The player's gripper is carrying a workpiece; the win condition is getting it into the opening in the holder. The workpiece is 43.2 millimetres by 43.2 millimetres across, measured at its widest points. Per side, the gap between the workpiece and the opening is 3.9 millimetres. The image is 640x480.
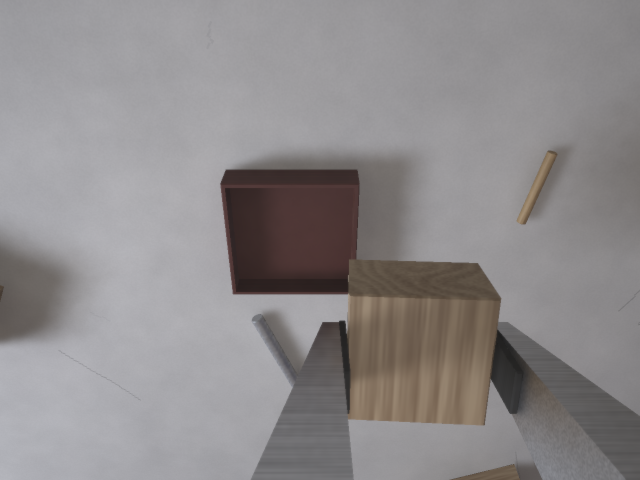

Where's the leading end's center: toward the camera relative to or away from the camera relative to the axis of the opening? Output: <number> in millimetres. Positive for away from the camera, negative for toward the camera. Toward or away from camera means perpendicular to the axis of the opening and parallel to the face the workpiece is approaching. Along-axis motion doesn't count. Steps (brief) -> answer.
Leading end at (408, 317), opening at (291, 243)
Gap along the axis ≈ 41.5 mm
Pushed straight in, it lands at (394, 253)
Its miss has a component of 17.6 px away from the camera
Scale that way ≈ 2.0 px/mm
Offset = 17.6 / 2.0 = 8.8 mm
Final answer: +8.8

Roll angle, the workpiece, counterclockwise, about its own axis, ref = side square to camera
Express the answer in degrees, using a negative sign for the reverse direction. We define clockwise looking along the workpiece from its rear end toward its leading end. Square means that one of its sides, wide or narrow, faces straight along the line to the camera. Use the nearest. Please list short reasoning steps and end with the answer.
Across its leading end, its midline runs from (349, 315) to (469, 319)
Square to the camera, that would run from (350, 329) to (468, 305)
So it's rolled about 15° clockwise
Final answer: -15

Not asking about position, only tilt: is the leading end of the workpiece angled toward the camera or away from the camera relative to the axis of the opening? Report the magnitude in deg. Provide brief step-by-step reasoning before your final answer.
Leading end at (408, 317)
20 mm back along its center line: (415, 346)
If it were straight, that would be at (418, 358)
The difference has a component of 10.8 px toward the camera
At about 2.3 px/mm, that's 10.8 / 2.3 = 4.7 mm
Its rear end leans asin(4.7 / 20) = 14° that way, so its leading end points away from the camera
Final answer: away, 14°
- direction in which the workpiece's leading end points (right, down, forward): [0.06, -0.31, 0.95]
